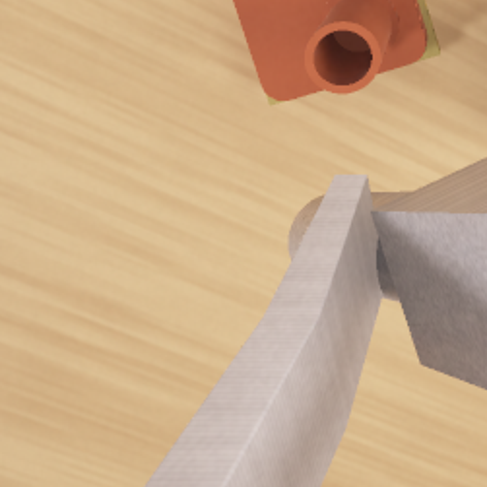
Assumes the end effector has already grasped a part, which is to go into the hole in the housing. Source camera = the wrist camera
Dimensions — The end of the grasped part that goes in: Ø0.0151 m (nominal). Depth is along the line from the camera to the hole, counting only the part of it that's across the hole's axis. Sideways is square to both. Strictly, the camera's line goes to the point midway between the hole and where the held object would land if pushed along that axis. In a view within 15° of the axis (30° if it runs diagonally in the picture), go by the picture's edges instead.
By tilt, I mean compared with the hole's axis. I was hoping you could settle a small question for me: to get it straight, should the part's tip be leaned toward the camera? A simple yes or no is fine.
Yes
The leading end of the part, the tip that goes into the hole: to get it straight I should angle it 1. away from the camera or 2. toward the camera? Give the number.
2
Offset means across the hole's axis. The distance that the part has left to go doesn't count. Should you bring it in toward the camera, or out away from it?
In toward the camera
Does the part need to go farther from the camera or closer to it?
Closer to the camera, by 7.5 mm.
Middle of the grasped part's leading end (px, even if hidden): (327, 237)
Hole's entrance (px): (342, 58)
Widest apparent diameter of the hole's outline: 59 px
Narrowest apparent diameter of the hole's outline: 55 px
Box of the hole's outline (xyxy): [313, 30, 372, 85]
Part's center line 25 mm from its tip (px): (374, 241)
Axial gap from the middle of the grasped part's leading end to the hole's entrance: 83.3 mm
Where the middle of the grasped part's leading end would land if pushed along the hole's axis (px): (373, 97)
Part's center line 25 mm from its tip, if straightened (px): (303, 311)
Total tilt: 32 degrees
